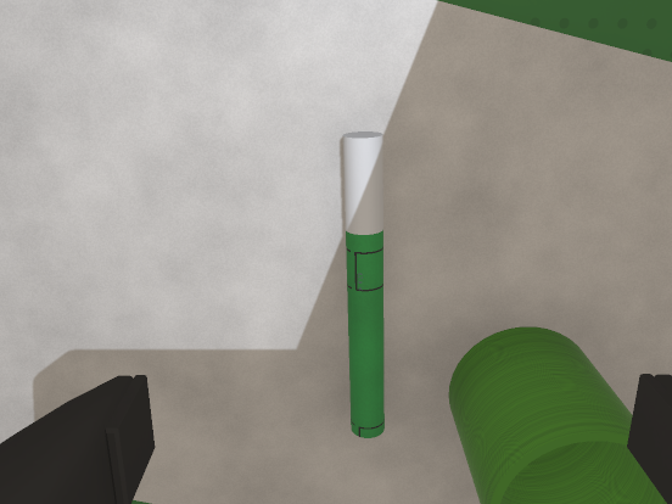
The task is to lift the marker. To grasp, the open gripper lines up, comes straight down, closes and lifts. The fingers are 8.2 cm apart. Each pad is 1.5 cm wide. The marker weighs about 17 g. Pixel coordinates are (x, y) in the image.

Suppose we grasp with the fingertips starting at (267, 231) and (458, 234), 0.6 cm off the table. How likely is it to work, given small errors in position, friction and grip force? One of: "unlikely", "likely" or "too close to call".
likely
